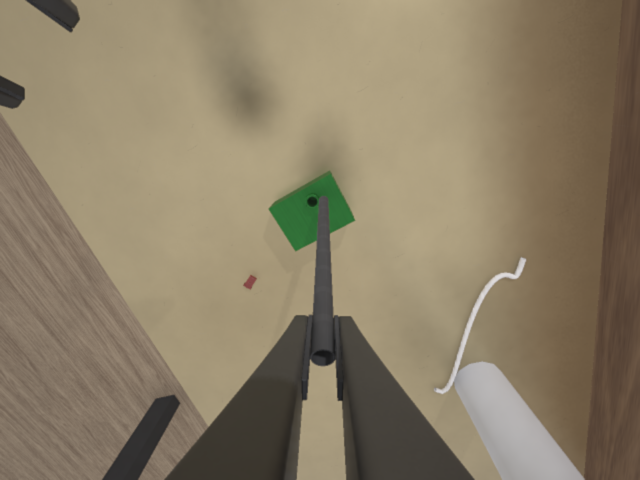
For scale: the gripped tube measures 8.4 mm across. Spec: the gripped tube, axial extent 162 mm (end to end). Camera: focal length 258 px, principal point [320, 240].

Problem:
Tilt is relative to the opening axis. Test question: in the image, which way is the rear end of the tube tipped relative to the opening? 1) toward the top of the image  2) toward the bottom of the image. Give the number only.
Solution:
2
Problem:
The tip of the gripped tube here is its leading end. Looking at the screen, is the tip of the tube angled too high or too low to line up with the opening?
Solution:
Too high
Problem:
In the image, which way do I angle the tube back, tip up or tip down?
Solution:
Tip down
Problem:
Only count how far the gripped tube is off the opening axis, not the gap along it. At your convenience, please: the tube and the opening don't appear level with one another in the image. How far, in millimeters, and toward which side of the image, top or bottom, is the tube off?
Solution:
Toward the top, 2.9 mm
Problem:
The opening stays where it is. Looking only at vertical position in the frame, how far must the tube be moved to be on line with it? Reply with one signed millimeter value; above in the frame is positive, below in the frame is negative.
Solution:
-2.9 mm
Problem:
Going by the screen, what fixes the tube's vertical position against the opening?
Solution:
Bring it lower
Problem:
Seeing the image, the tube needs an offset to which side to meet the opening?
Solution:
The left
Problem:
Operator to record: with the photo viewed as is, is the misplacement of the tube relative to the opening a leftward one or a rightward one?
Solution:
Rightward
